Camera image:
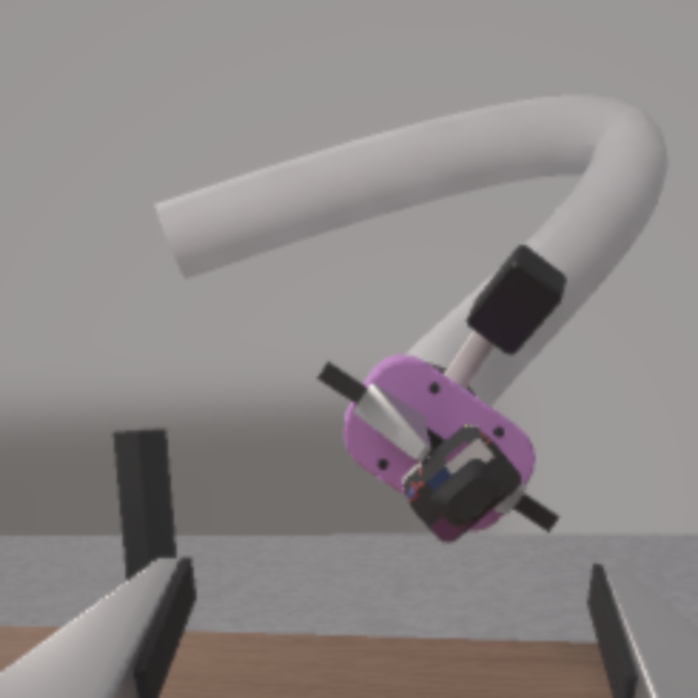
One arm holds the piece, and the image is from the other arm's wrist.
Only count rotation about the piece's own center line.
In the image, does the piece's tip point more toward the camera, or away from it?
toward
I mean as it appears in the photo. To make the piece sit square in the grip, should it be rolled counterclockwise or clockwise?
counterclockwise
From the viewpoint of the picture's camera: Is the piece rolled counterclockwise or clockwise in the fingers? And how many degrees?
15.5° clockwise
